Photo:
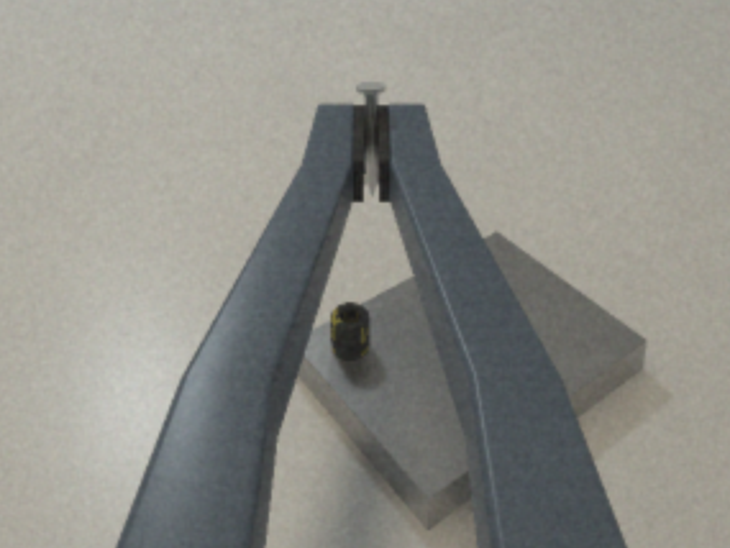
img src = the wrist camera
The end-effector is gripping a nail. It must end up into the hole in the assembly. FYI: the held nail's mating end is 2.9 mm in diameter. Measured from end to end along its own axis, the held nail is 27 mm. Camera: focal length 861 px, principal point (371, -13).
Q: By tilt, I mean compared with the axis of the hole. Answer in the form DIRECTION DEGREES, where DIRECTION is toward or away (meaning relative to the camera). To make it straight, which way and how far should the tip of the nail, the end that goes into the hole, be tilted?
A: away 11
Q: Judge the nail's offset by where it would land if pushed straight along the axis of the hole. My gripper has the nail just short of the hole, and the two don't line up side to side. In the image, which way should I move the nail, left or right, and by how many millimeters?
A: Left, 5.5 mm
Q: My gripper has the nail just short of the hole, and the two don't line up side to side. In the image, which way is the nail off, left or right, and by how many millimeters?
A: Right, 5.5 mm
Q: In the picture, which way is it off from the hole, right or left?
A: right
